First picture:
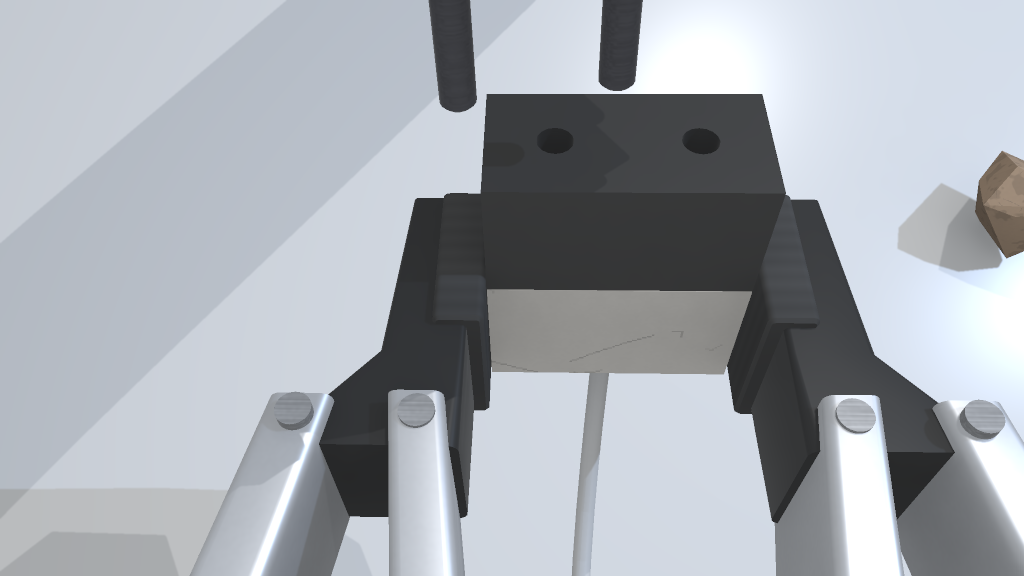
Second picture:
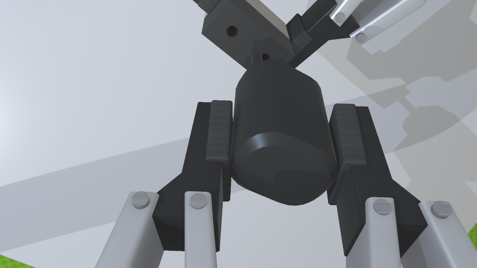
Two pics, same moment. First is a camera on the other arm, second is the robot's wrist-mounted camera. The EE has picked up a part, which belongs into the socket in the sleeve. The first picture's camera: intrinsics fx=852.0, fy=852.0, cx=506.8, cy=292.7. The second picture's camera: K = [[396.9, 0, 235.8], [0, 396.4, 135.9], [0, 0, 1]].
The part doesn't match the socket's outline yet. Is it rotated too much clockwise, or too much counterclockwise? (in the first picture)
It's rotated too much counterclockwise.
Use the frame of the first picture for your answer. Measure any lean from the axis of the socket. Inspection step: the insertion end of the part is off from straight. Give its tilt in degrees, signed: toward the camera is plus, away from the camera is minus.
5°
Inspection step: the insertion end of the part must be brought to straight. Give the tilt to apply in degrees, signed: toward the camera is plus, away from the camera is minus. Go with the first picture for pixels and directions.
-5°
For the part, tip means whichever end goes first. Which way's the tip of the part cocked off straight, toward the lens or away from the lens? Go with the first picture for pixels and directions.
Toward
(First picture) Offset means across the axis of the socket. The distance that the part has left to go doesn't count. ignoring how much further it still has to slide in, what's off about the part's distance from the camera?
it's too close
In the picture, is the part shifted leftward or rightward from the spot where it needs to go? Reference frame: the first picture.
It's shifted leftward.
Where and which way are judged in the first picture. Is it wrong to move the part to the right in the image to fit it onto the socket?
No
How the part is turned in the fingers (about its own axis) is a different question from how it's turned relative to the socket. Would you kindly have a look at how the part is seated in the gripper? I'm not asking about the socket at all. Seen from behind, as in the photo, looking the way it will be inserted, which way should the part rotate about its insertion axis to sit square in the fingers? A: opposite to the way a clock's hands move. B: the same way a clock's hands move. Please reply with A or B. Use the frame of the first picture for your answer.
A
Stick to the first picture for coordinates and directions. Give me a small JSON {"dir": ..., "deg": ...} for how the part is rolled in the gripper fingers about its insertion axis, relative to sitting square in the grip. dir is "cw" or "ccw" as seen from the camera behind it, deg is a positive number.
{"dir": "cw", "deg": 29}
